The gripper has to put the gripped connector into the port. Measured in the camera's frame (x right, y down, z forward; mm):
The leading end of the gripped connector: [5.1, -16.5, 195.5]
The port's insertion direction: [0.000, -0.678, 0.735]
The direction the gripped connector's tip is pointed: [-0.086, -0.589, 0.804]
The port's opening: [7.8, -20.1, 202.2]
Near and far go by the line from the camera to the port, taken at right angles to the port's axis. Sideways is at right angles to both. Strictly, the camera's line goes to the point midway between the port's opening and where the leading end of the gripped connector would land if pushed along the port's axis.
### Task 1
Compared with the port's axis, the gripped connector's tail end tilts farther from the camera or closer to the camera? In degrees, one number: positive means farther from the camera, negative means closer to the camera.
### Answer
-6

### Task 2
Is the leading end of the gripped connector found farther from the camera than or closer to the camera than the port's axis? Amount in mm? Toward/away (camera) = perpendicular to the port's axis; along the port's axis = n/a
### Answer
2.0 mm closer

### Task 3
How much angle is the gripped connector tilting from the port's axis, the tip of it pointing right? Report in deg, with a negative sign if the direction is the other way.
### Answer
-5

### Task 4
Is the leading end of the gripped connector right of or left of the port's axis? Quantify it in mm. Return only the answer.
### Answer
2.6 mm left
